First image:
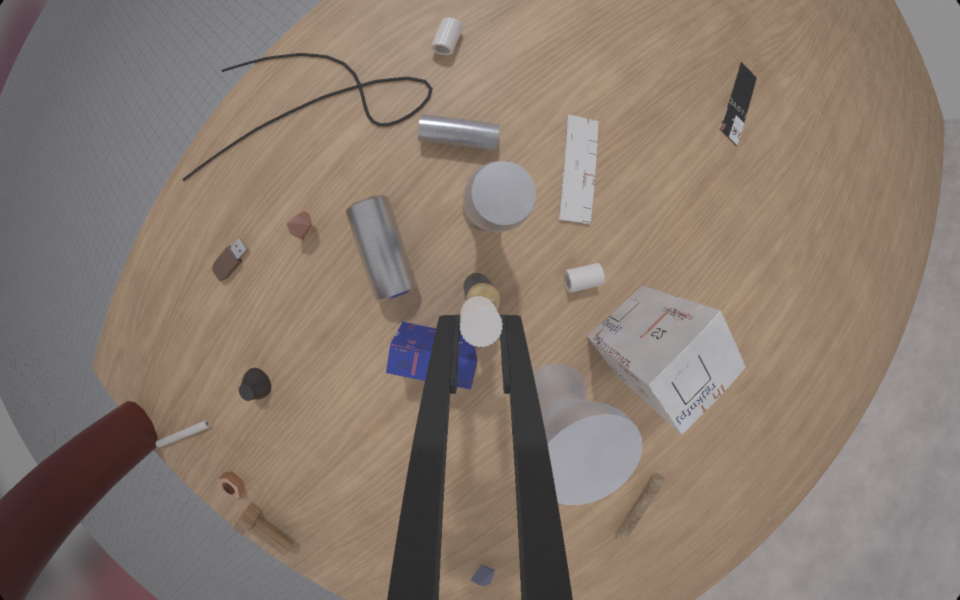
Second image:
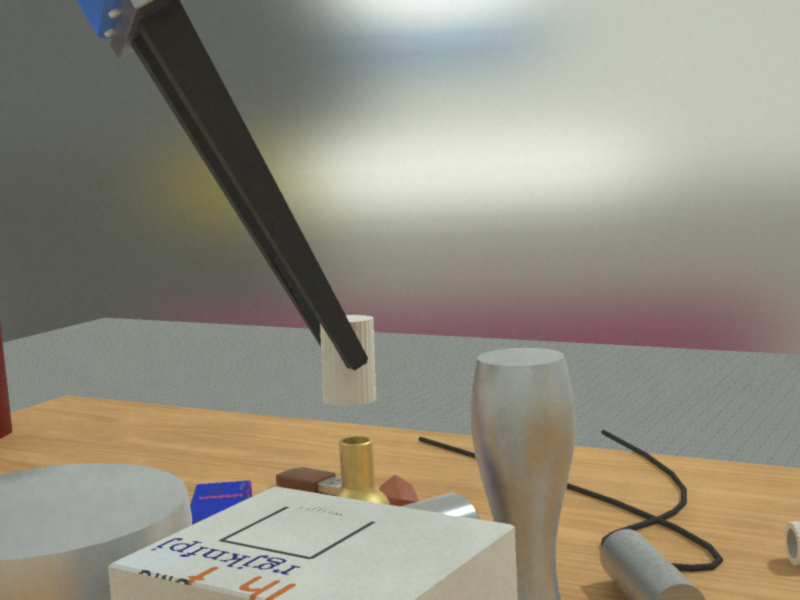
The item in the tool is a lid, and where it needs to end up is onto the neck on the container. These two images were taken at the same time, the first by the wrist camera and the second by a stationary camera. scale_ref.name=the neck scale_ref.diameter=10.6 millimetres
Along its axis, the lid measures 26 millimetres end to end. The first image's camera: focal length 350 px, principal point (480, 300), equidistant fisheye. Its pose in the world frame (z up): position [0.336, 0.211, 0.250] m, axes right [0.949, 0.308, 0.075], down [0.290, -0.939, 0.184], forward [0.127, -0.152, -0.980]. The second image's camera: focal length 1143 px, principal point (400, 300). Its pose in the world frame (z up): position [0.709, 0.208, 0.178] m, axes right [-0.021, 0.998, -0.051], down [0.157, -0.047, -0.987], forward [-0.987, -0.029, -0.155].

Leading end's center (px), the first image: (478, 313)
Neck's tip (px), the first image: (487, 308)
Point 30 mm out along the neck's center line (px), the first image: (493, 323)
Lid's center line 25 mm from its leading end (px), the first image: (481, 325)
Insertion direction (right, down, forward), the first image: [-0.08, -0.18, 0.98]
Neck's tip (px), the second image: (355, 440)
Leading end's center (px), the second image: (349, 400)
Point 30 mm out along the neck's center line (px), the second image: (350, 346)
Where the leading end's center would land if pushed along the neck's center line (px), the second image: (351, 436)
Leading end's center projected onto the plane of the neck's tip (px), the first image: (476, 308)
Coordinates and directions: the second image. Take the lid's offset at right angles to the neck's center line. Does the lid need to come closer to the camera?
Yes.
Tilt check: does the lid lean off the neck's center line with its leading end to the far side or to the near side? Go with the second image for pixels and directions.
Near side
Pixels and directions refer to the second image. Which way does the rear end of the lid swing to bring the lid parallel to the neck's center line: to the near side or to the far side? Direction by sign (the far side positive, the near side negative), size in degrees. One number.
-2
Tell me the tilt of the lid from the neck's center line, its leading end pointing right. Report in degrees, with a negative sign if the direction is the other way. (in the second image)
-1
